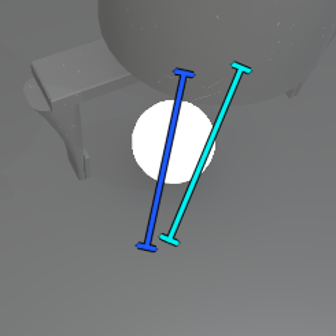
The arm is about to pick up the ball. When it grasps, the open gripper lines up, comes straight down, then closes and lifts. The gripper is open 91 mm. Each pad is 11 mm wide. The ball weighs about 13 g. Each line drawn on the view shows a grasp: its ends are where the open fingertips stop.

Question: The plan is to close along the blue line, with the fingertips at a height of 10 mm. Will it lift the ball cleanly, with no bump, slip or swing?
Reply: Yes.
